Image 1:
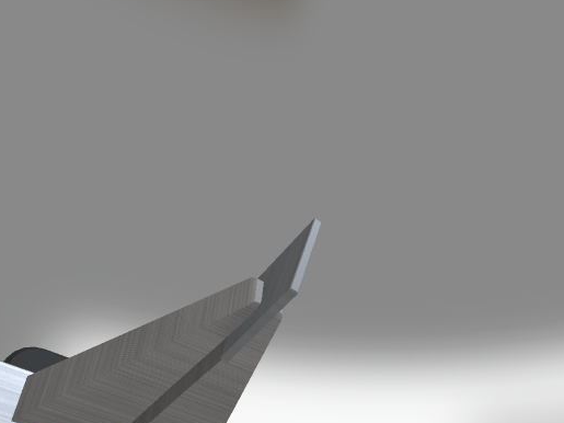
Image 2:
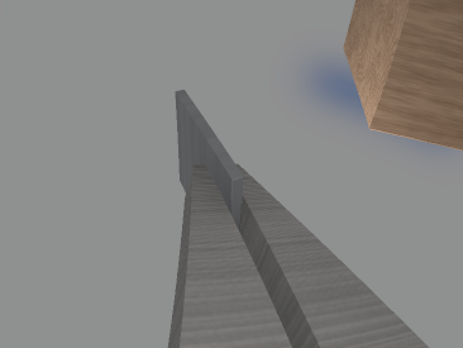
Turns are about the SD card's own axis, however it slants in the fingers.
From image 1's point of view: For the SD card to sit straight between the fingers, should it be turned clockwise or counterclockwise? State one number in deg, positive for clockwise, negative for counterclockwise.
-13
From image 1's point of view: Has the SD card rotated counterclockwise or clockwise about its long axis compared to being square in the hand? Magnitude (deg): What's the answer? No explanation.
clockwise, 13°
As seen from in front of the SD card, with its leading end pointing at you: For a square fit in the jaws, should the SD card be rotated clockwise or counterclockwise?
counterclockwise
